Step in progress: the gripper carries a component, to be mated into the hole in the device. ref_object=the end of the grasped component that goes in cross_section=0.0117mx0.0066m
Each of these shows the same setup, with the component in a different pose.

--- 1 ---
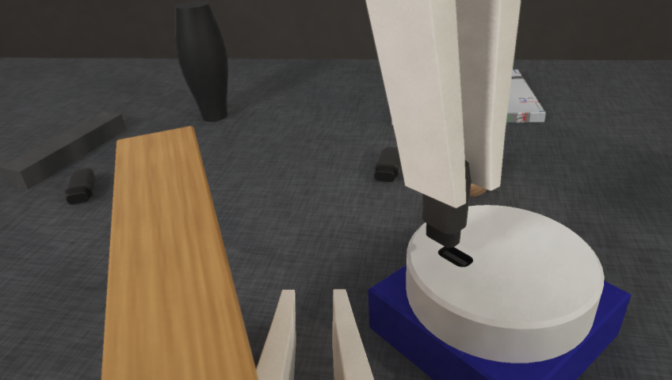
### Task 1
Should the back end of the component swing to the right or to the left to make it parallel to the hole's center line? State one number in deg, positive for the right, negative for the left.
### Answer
-1
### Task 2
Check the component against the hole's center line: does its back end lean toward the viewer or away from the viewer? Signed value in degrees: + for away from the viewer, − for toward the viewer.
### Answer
-1
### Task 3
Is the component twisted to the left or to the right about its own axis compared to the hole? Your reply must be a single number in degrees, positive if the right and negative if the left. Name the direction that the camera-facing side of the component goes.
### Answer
1
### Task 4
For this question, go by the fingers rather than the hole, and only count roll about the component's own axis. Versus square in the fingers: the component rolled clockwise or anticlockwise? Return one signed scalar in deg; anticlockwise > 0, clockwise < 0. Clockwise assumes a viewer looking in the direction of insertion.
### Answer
6
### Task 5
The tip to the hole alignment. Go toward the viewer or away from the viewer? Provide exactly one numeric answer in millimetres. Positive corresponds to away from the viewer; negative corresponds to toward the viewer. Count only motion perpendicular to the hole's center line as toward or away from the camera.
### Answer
2.5
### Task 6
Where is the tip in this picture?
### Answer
[442, 237]
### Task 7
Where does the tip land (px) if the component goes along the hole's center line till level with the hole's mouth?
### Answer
[441, 259]

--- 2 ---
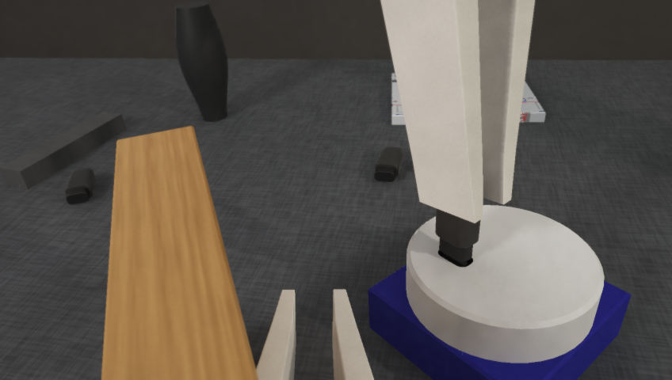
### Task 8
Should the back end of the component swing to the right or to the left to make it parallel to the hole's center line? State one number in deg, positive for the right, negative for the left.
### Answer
0
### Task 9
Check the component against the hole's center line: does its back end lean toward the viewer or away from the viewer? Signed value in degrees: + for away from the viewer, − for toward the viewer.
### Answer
3
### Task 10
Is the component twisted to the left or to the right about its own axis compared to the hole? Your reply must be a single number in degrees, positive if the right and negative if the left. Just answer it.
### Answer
-3
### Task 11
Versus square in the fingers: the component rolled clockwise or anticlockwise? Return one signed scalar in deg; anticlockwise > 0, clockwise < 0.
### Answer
-3
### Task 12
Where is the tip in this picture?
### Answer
[455, 252]
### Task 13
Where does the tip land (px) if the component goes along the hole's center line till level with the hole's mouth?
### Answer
[455, 256]

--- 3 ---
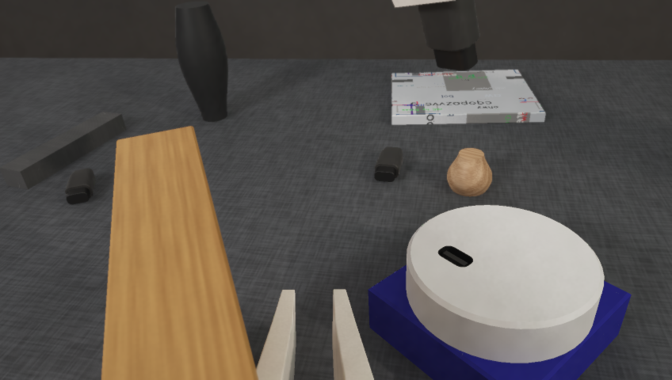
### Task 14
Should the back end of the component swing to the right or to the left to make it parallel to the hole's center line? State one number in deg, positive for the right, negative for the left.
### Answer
13
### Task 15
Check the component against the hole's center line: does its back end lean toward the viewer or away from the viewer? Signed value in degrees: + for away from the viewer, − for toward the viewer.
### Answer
-9
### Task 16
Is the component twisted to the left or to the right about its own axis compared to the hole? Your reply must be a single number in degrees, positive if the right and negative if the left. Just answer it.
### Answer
1
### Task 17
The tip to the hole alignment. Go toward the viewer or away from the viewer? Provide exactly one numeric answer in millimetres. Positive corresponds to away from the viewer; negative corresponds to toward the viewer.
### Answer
-1.5
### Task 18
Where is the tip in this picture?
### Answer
[457, 64]
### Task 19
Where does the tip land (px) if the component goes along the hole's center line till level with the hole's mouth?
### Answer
[444, 252]

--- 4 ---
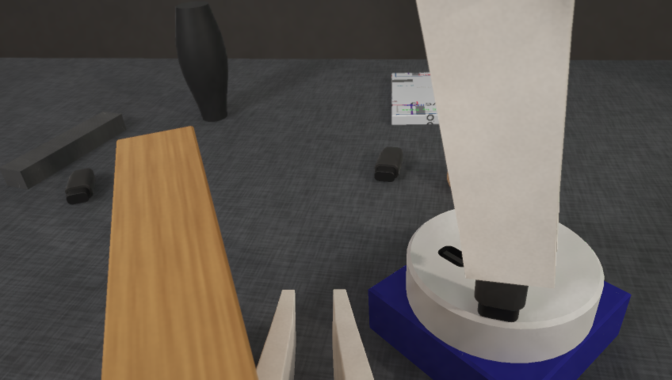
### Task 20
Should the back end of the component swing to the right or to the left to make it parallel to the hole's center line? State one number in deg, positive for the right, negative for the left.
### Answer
1
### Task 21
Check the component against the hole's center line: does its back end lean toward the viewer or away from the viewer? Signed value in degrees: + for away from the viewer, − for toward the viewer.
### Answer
-4
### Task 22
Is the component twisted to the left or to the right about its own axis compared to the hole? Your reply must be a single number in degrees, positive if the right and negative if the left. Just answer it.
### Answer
30
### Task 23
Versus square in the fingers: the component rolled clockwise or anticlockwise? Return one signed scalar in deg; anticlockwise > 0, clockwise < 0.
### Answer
2
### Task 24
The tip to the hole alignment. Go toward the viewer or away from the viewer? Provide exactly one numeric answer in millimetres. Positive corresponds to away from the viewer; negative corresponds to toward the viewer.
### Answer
23.8
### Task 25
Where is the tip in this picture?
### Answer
[497, 311]
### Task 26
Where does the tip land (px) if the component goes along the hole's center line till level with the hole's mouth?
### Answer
[497, 312]

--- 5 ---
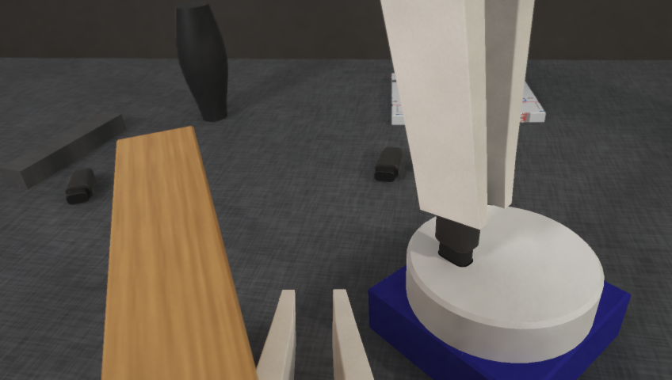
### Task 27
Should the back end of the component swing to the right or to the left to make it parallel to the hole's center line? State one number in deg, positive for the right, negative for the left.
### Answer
0
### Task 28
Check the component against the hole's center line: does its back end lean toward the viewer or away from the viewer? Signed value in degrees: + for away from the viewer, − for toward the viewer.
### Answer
0
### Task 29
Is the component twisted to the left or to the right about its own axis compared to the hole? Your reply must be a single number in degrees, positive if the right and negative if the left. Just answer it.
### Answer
0
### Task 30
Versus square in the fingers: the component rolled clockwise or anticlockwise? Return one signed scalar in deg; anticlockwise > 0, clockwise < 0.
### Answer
-5
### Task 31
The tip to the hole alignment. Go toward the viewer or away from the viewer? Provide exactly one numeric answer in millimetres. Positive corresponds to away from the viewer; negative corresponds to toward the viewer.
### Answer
0.1
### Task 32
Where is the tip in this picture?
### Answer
[455, 255]
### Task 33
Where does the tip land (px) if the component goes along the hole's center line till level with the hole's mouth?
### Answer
[455, 256]

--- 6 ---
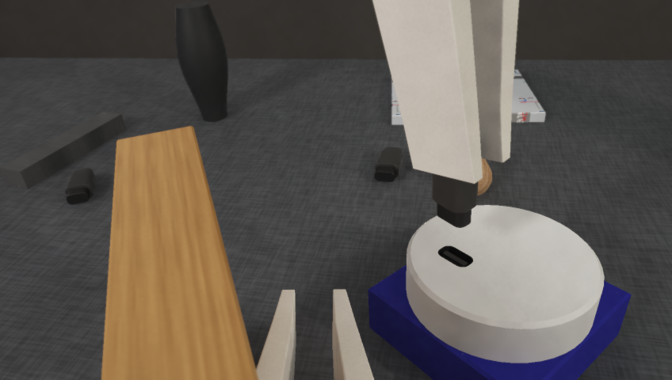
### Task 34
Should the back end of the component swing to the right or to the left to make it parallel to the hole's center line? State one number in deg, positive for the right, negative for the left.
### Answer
2
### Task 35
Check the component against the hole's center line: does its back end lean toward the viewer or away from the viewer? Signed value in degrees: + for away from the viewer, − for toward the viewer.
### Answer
-1
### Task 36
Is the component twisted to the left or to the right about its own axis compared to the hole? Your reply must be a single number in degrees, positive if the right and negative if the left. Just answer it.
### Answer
-5
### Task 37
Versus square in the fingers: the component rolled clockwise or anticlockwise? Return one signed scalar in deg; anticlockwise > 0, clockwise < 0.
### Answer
-9
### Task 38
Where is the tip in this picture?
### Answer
[453, 218]
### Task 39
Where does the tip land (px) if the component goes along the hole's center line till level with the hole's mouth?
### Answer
[450, 256]
